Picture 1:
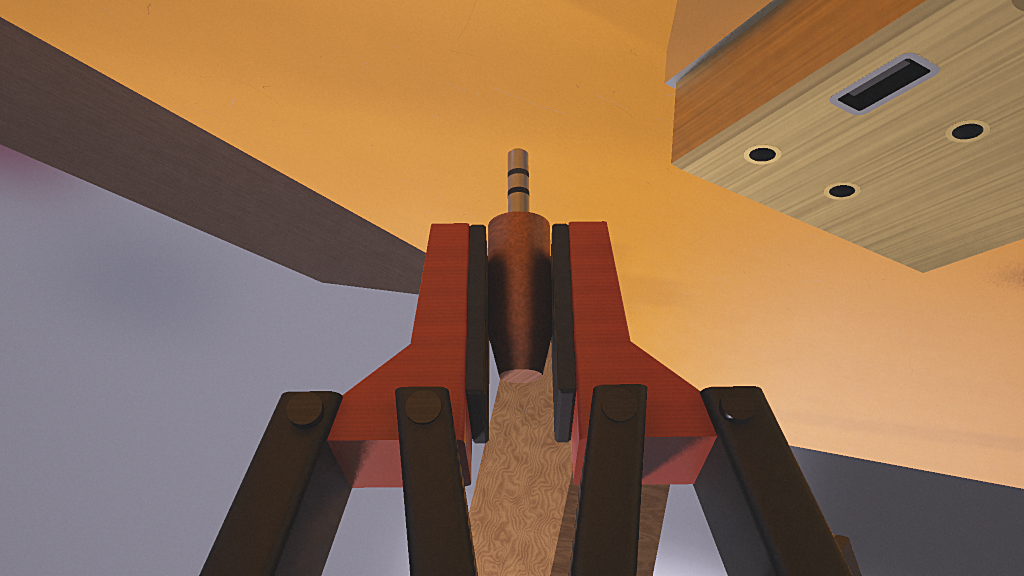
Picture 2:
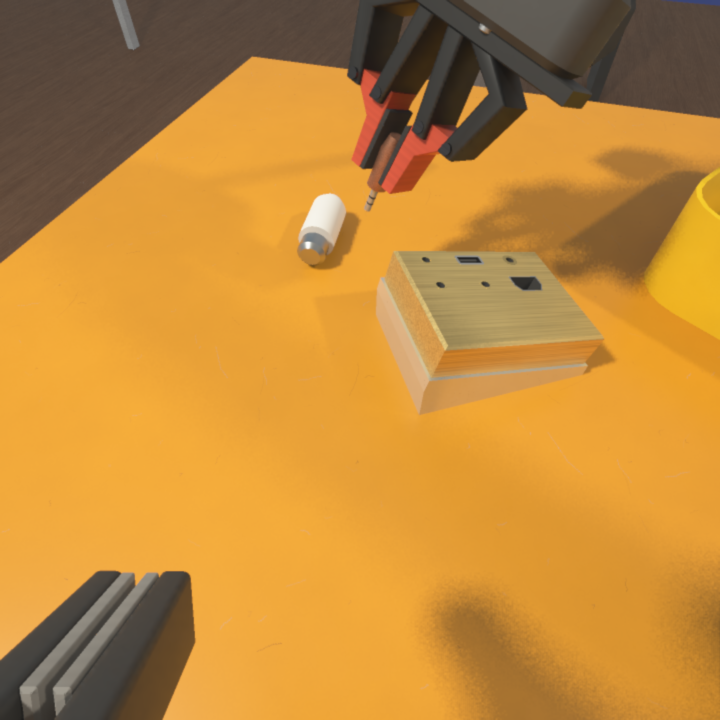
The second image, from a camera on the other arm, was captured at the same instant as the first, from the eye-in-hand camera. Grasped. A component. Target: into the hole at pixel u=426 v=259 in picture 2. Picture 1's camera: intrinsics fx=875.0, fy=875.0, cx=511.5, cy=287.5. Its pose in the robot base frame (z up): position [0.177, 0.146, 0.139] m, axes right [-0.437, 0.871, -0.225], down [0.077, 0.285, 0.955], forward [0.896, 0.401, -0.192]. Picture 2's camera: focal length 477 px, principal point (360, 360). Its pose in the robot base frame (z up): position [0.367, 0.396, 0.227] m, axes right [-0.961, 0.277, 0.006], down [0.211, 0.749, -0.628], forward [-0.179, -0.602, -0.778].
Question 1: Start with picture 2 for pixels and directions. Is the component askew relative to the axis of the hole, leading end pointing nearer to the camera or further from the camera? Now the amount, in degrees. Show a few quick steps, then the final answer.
If it were straight, the component would be seen about 61° from end-on
It's seen about 58° from end-on
Its tail end leans 61 - 58 = 3° nearer to the camera, so its leading end points further from the camera
So: further, 3°
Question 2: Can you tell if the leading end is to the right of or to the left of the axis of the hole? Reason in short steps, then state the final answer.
Leading end at (366, 210), hole at (426, 259)
Gap along the axis ≈ 3.8 mm
Pushed straight in, it lands at (365, 216)
Its miss has a component of 70.9 px to the left
Scale that way ≈ 2.06 px/mm
Offset = 70.9 / 2.06 = 34.4 mm
So: left
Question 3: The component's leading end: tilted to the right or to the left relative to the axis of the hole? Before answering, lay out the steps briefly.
Leading end at (366, 210)
30 mm back along its center line: (389, 155)
If it were straight, that would be at (381, 151)
The difference has a component of 8.5 px to the right
At about 2.23 px/mm, that's 8.5 / 2.23 = 3.8 mm
Its tail end leans asin(3.8 / 30) = 7° that way, so its leading end points to the left
So: left
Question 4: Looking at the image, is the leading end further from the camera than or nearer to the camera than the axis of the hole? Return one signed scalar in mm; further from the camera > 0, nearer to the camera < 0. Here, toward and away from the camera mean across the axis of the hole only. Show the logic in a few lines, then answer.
Picture 2: leading end at (366, 210), hole at (426, 259)
Picture 1: leading end at (517, 152), hole at (762, 154)
Let g be the gap along the axis, d the offset away from picture 2's camera, and s the offset to the right in picture 2
s ≈ -34.5 mm
In picture 2 it looks 12.4 mm out along the axis: 0.84 g + 0.53 d + 0.05 s = 12.4
In picture 1 it looks -1.4 mm out along the axis: 0.85 g - 0.5 d - 0.16 s = -1.4
Solving: g = 3.9 mm, d = 20.5 mm
So: 20.5
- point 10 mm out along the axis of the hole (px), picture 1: (761, 208)
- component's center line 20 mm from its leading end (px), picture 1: (519, 260)
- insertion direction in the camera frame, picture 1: [0.12, -0.92, 0.38]
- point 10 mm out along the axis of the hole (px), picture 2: (432, 242)
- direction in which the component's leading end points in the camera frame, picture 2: [-0.32, 0.58, 0.74]
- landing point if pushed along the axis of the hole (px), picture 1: (520, 132)
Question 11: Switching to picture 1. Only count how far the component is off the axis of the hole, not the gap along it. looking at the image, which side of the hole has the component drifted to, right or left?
left
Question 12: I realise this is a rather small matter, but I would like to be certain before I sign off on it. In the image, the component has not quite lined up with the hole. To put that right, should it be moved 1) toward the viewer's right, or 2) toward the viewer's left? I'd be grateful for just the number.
1
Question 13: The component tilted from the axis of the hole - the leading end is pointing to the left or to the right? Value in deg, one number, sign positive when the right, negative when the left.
-8
